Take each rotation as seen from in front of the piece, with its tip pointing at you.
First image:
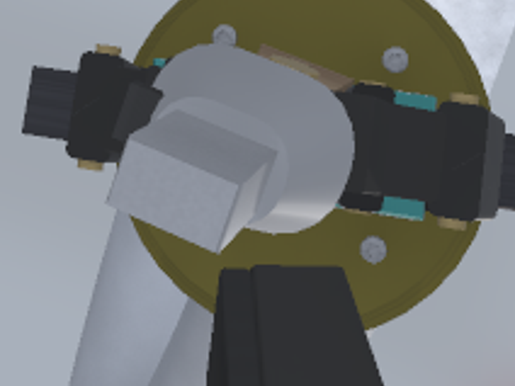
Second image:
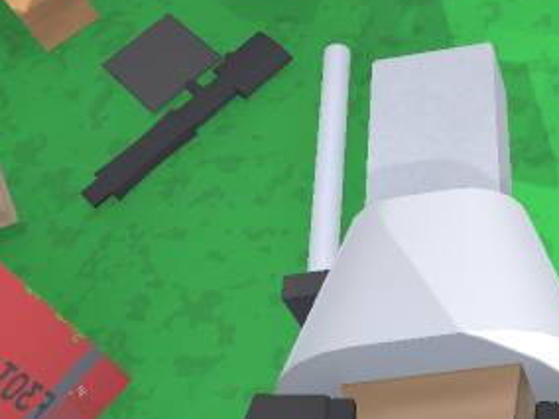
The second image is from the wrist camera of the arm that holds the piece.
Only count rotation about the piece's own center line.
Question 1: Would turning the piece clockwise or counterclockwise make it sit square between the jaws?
counterclockwise
